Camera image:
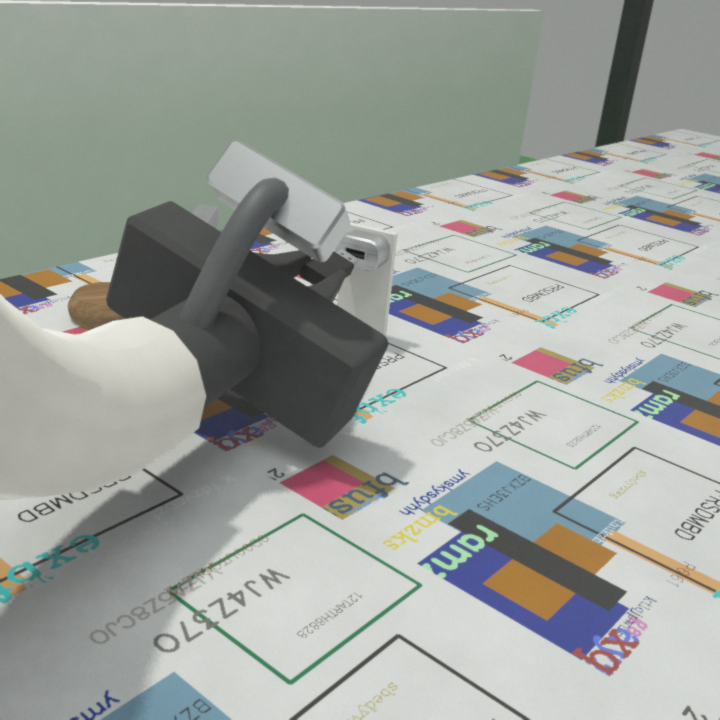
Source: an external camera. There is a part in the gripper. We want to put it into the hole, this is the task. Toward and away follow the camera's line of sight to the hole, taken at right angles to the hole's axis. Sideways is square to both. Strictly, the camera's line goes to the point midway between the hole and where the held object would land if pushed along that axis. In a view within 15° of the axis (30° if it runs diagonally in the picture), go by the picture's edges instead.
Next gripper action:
Twist the part 19° counterclockwise, as seen from its back end. Then guide it straight in.
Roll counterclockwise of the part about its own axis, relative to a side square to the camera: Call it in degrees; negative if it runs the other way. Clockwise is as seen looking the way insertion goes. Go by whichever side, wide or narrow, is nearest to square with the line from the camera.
32
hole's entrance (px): (355, 253)
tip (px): (348, 257)
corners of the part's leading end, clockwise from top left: (341, 248), (358, 259), (355, 265), (339, 255)
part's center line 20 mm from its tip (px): (333, 266)
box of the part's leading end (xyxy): [339, 248, 358, 265]
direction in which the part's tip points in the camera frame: [0.43, -0.35, 0.83]
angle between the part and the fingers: 2°
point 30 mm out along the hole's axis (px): (332, 266)
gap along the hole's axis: 8.1 mm
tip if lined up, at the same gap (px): (349, 257)
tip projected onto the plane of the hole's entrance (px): (354, 253)
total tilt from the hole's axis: 0°
